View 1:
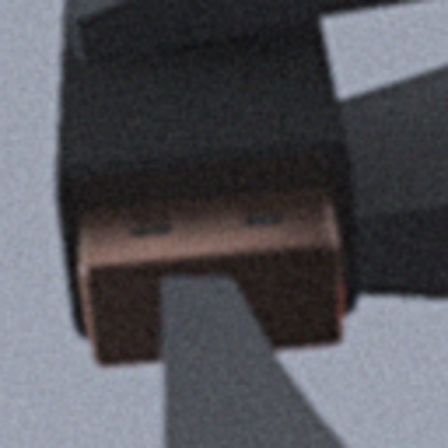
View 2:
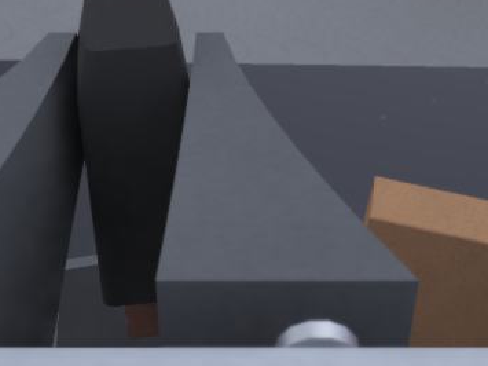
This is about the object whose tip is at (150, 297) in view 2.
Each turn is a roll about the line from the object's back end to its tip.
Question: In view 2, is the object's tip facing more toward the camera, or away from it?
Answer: Away
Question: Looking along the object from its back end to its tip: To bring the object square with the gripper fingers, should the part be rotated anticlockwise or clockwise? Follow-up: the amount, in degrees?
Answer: Clockwise, 8.7 degrees
